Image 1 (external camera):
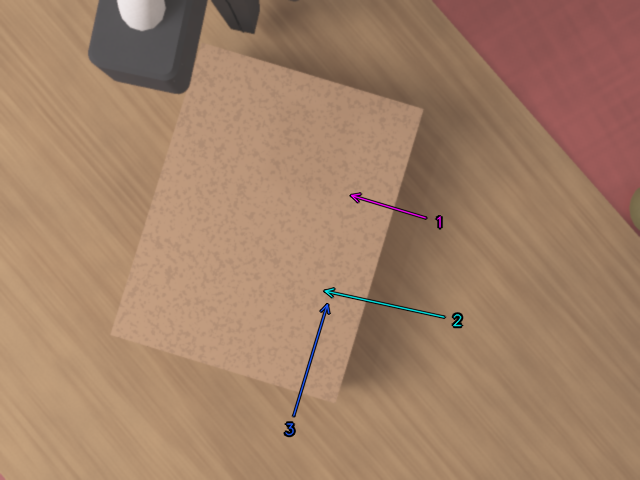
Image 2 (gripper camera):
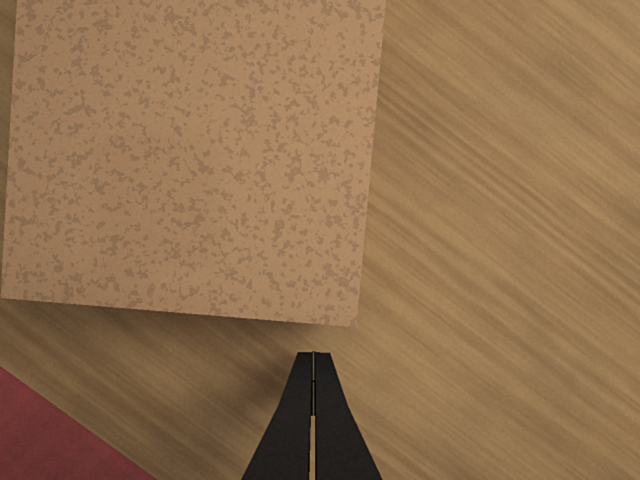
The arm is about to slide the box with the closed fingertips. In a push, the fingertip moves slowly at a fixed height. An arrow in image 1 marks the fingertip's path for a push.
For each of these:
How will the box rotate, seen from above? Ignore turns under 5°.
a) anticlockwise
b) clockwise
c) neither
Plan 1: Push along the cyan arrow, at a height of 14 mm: b
